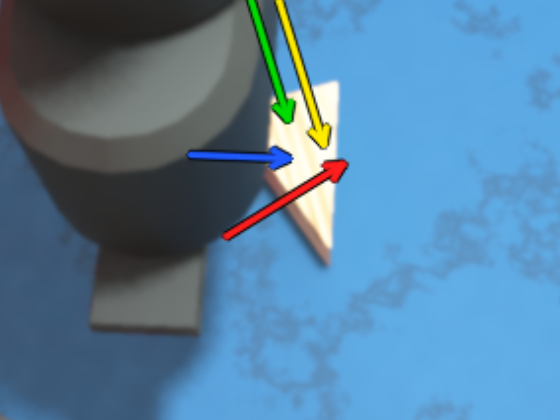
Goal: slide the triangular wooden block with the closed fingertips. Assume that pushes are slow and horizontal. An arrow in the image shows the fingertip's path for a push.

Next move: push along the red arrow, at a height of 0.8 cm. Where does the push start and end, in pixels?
From [226, 236] to [343, 164]

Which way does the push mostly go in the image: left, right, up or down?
right

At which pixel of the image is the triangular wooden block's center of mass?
[299, 156]

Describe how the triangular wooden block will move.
It slides, and turns counterclockwise by about 55° (seen from above).
